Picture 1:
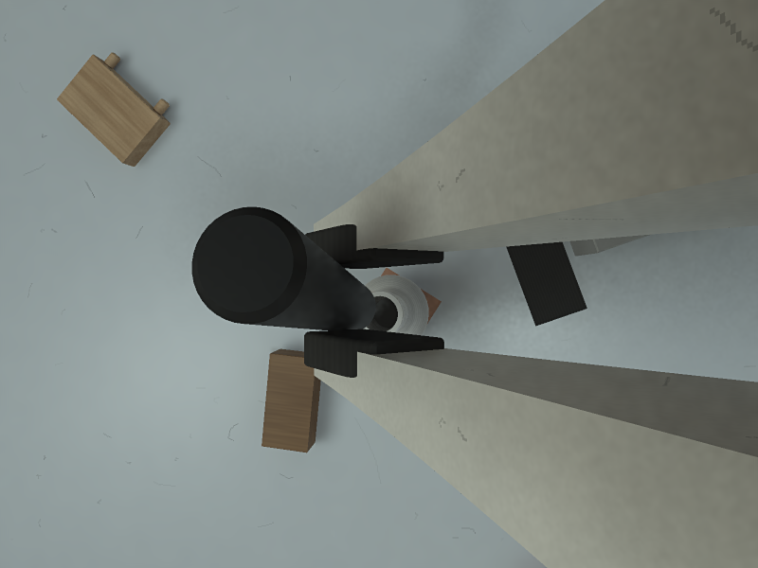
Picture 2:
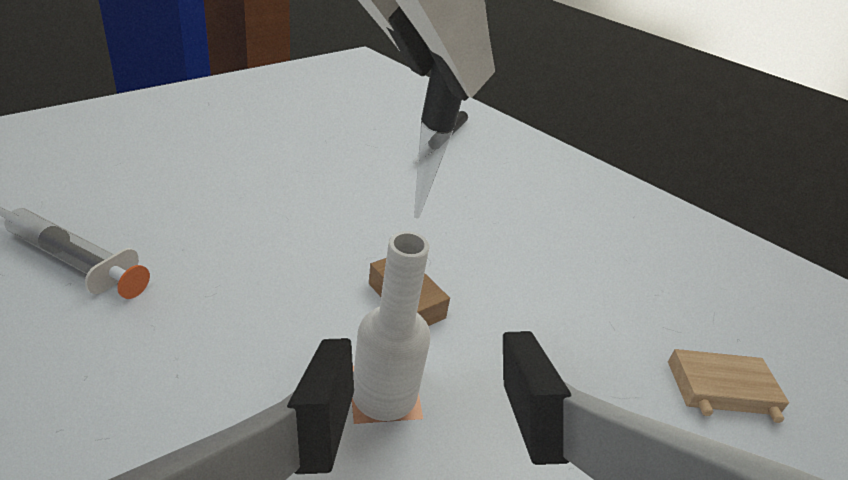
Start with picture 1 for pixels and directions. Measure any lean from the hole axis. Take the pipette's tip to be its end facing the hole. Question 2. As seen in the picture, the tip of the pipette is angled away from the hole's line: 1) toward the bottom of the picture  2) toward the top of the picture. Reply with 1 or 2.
1

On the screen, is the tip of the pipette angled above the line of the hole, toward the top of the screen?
No

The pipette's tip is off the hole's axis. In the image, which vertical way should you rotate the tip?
Up

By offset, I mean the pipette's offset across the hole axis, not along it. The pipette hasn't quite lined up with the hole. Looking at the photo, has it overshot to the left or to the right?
It has overshot to the left.

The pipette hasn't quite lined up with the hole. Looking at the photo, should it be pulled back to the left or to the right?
It should be pulled back to the right.
